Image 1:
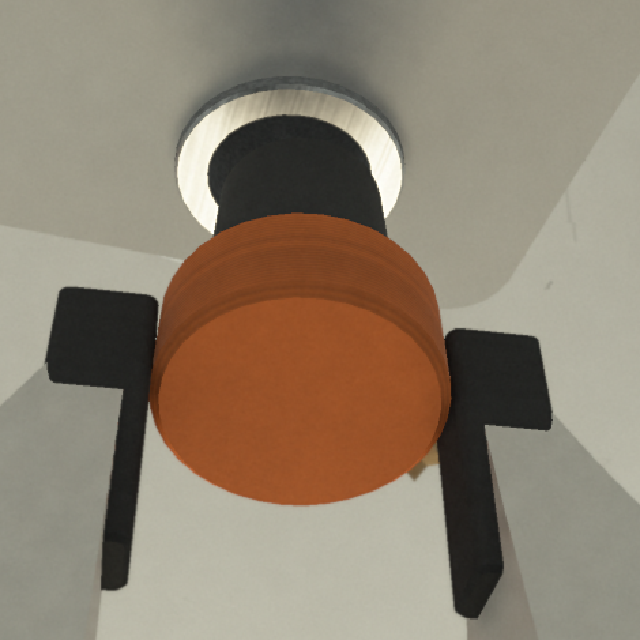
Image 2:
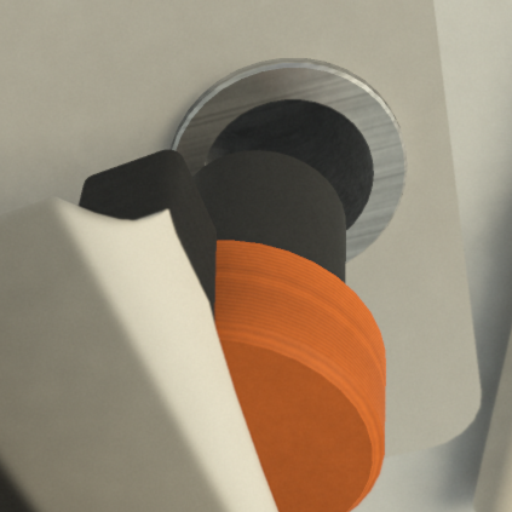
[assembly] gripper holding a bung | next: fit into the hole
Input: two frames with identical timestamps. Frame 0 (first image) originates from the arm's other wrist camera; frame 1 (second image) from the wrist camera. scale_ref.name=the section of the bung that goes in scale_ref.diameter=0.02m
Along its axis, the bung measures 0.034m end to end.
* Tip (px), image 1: (300, 209)
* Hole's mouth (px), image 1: (289, 179)
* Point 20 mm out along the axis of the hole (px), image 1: (287, 301)
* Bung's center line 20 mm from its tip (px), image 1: (300, 316)
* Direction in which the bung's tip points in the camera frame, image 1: [0.00, -0.64, 0.77]
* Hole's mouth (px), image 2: (288, 181)
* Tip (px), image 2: (261, 224)
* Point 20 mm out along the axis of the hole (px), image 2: (306, 272)
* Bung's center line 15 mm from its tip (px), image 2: (245, 310)
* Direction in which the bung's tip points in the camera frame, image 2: [0.12, -0.68, 0.73]
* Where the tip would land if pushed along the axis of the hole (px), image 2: (255, 186)
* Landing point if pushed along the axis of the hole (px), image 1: (300, 157)

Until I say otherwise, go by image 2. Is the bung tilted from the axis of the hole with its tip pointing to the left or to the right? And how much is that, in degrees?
11 degrees right

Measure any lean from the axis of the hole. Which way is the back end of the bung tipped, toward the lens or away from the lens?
Away from the lens

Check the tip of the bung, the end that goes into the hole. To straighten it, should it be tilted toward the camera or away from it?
Away from it

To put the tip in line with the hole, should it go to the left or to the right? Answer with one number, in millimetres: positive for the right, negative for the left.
+3.9

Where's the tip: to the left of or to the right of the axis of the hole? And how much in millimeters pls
3.9 mm left
